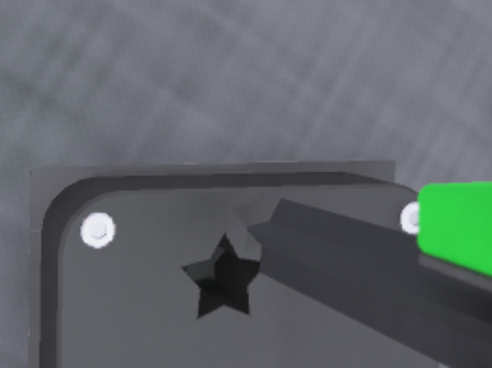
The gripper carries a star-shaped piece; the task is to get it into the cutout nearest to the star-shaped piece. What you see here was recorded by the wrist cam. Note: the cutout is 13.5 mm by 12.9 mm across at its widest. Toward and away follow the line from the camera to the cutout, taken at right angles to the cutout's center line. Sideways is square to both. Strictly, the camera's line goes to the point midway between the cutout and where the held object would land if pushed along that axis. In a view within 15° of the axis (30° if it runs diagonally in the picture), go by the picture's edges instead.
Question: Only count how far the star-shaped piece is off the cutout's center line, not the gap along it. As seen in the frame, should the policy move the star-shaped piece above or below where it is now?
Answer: Below
